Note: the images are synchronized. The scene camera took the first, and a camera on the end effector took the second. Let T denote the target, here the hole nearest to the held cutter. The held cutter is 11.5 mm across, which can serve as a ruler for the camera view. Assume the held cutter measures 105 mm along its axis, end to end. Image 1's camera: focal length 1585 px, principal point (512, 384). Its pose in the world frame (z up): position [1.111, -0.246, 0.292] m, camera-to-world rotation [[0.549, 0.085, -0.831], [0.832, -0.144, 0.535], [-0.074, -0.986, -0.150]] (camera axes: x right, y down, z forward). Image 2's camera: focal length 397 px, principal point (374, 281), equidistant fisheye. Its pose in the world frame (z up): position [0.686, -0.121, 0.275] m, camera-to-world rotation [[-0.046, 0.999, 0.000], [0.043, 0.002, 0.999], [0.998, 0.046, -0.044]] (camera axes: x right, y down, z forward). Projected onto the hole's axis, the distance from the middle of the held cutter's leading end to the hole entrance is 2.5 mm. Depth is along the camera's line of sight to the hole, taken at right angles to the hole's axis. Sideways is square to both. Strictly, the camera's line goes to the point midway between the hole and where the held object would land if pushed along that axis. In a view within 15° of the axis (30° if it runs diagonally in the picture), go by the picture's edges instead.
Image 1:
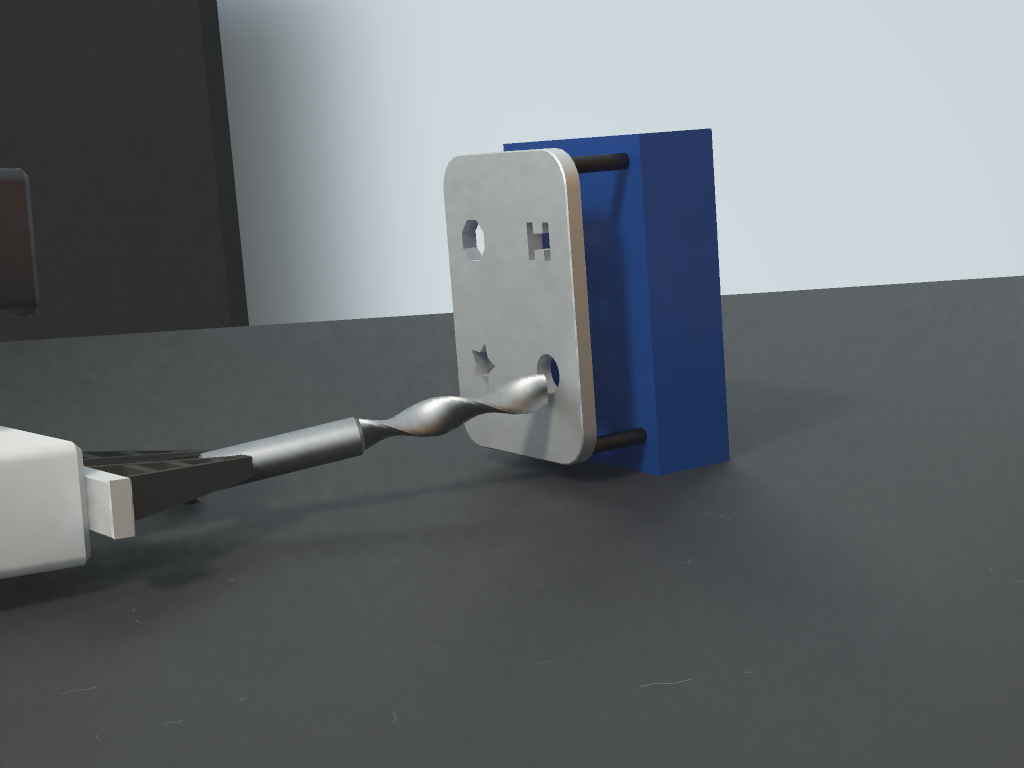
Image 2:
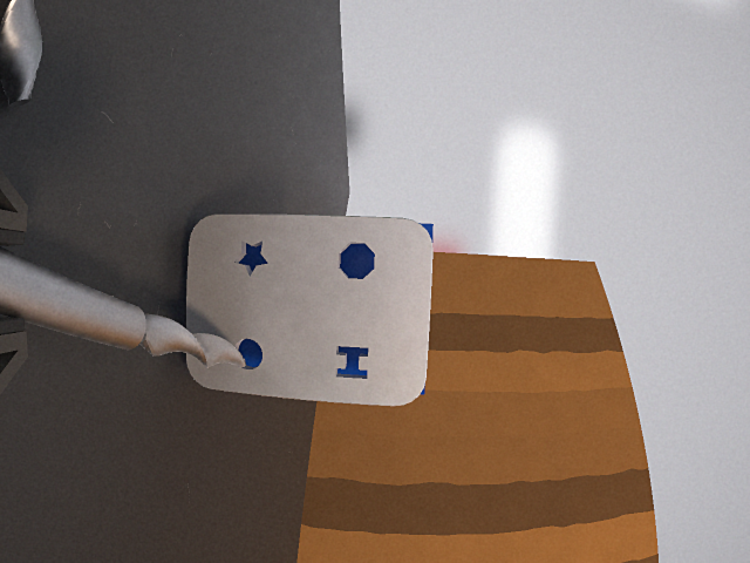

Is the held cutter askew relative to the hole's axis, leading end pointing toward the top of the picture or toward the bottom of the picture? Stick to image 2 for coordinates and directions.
down
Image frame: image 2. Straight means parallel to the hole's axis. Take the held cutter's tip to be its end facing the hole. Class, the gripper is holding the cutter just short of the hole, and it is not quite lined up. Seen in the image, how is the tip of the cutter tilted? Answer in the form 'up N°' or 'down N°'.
down 18°
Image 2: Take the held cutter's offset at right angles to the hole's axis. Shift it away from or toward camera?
Toward
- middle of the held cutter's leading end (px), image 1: (544, 390)
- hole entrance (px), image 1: (547, 373)
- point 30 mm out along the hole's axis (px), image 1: (464, 388)
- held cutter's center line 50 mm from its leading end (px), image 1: (386, 428)
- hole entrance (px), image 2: (247, 354)
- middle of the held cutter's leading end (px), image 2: (234, 357)
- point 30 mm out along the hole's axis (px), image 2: (214, 370)
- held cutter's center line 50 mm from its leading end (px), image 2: (151, 334)
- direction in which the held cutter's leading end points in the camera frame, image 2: [0.14, 0.29, 0.94]
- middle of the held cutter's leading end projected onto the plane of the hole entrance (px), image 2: (236, 356)
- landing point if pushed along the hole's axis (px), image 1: (551, 388)
